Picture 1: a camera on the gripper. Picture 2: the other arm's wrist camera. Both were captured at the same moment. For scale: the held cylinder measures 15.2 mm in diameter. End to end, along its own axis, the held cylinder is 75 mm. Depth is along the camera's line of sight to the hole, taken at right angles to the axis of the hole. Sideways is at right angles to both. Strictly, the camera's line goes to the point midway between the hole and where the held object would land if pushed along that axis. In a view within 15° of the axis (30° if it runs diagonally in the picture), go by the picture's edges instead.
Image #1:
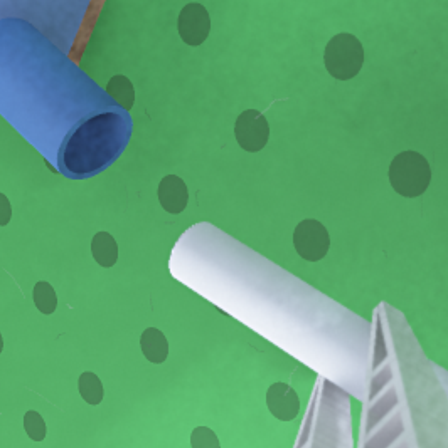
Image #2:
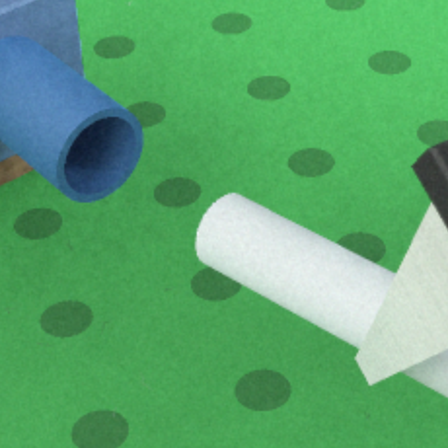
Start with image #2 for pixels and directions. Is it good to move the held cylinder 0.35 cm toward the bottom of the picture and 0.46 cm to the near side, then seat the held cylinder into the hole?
No. That move goes the wrong way. Tilt the held cylinder's tail end 8.6° toward the bottom of the picture and 6.5° to the near side, pivoting on its tip. Move the held cylinder 0.35 cm toward the bottom of the picture and 0.46 cm to the far side. Then push it straight in.
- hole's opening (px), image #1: (95, 143)
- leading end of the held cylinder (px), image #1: (190, 248)
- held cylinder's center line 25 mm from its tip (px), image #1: (272, 301)
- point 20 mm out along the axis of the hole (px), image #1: (146, 191)
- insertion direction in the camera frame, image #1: [-0.72, -0.64, 0.27]
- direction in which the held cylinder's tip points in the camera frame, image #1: [-0.80, -0.49, 0.34]
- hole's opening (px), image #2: (100, 155)
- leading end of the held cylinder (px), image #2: (218, 227)
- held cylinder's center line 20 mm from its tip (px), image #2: (297, 268)
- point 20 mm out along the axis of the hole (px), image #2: (154, 198)
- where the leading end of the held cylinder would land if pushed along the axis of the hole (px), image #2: (99, 134)
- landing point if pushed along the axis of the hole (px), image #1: (78, 143)
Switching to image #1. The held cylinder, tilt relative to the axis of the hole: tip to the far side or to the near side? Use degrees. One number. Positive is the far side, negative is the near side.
5.5
